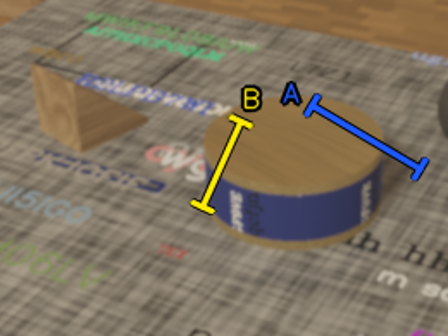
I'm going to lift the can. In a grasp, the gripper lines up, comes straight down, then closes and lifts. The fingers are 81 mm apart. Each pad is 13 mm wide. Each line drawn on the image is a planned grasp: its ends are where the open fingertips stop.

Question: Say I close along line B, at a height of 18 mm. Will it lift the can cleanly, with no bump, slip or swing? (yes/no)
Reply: no
